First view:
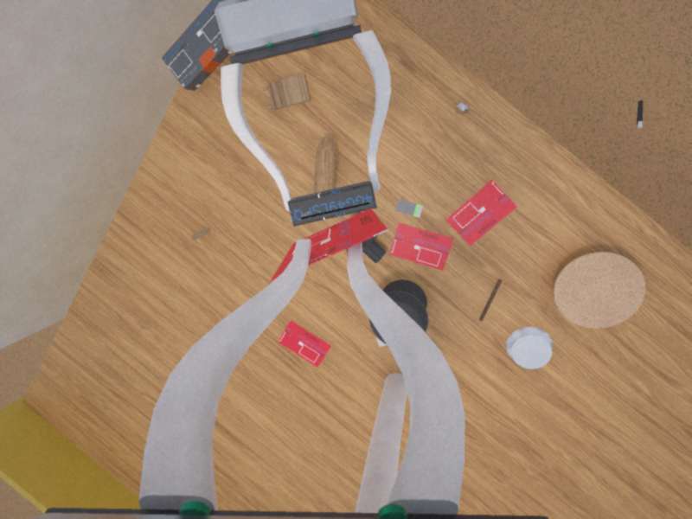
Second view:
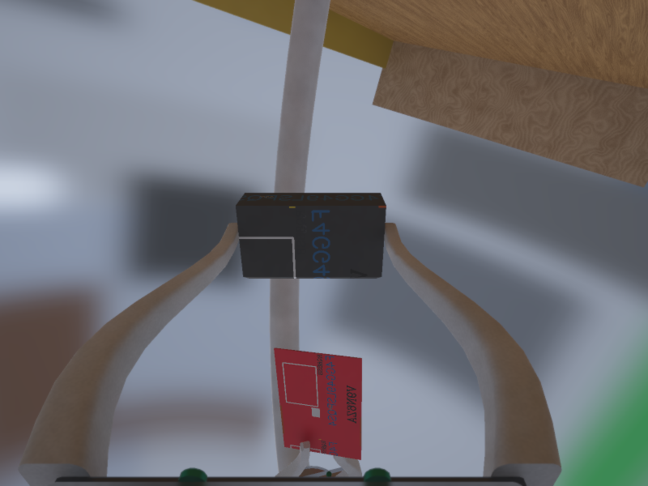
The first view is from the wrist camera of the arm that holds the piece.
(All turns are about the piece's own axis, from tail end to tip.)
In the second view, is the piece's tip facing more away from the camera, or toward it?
toward

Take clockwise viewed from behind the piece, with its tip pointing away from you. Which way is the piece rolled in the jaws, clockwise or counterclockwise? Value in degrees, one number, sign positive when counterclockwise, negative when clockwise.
+26

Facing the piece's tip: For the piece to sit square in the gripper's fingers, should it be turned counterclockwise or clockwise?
counterclockwise

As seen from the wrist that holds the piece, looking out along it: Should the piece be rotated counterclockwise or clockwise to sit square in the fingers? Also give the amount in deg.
26° clockwise
